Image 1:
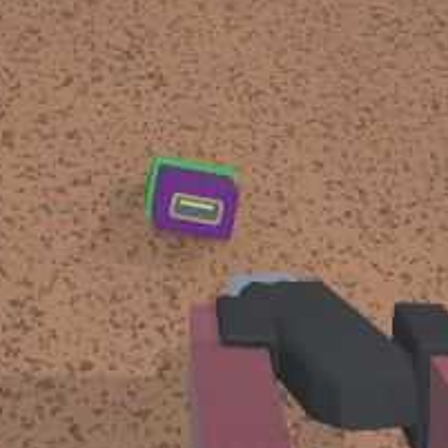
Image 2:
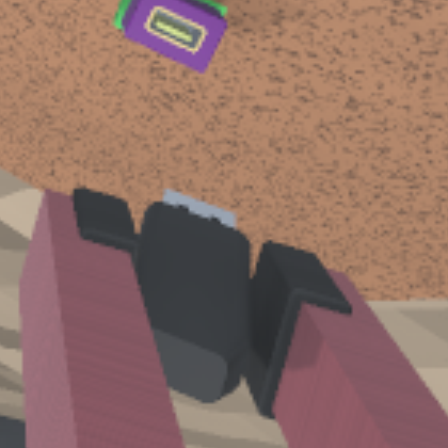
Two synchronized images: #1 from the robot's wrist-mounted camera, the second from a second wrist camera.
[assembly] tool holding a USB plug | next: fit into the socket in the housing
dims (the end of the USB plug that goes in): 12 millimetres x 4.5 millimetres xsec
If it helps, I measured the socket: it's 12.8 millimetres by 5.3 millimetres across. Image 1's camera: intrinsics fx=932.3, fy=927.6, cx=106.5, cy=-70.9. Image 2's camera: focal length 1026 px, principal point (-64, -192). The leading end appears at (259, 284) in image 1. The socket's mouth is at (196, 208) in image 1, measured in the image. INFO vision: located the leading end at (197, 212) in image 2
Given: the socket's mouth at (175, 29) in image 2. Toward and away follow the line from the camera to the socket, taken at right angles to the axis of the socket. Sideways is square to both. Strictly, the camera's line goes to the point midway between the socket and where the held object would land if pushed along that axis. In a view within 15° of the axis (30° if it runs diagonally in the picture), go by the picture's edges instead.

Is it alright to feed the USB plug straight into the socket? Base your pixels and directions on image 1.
No. Swing the USB plug's tail end 10 degrees to the left, pivoting on its leading end. Roll it 10 degrees clockwise, as seen from its tail end. Shift the USB plug 0.67 cm to the left and 1.04 cm further from the camera. Then slide it straight in.
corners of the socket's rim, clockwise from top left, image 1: (176, 195), (220, 203), (217, 222), (172, 213)
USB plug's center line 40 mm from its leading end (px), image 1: (352, 377)
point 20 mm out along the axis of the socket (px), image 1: (204, 232)
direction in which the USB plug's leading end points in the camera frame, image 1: [-0.18, 0.03, 0.98]
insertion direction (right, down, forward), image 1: [-0.01, 0.00, 1.00]
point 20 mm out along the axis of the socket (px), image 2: (184, 49)
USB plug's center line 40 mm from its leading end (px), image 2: (181, 330)
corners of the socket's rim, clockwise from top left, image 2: (156, 8), (203, 31), (194, 49), (148, 27)
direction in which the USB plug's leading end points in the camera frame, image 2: [0.30, -0.01, 0.96]
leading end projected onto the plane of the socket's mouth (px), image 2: (154, 72)
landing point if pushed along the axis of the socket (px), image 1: (204, 165)
